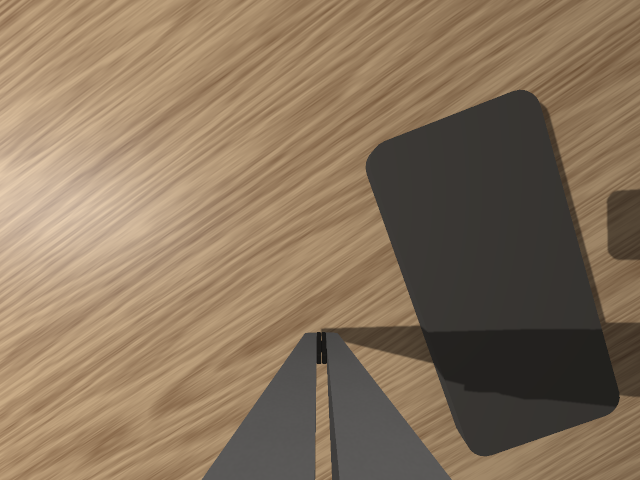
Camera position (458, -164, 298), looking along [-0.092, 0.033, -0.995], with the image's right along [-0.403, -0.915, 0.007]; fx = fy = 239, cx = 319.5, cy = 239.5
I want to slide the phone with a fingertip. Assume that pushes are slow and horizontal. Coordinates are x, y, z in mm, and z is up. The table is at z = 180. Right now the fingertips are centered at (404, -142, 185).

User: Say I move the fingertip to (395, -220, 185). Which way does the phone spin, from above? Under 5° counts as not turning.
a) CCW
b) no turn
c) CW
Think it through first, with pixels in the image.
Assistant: The push goes from (321, 335) to (474, 288).
In the image, it goes mostly right.
The center of mass is at (493, 284).
The push's line passes through the center of mass.
Pushing right, through the center of mass, slides it with almost no turn.
Answer: b

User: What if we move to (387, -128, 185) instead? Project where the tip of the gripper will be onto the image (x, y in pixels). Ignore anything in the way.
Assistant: (310, 376)
